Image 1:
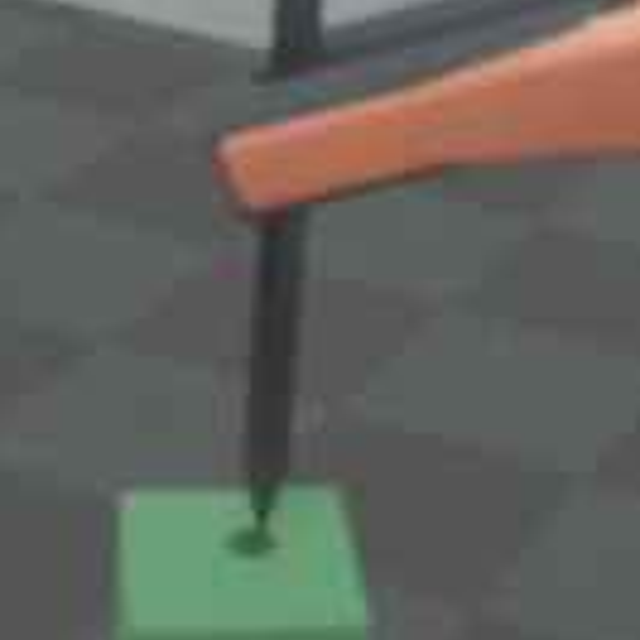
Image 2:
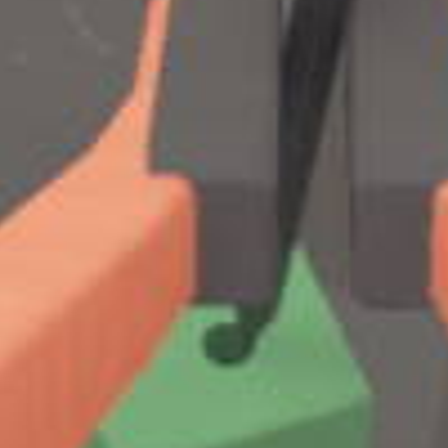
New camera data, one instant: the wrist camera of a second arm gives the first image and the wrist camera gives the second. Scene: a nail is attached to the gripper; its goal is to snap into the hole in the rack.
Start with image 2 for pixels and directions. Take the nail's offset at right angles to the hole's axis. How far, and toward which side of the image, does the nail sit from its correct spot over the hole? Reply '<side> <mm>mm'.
right 1.6mm

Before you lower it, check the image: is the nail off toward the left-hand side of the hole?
No

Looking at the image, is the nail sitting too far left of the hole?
No

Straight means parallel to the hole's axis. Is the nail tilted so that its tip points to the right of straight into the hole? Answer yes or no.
no

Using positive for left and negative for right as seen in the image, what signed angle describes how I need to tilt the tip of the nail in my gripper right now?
-5.5°
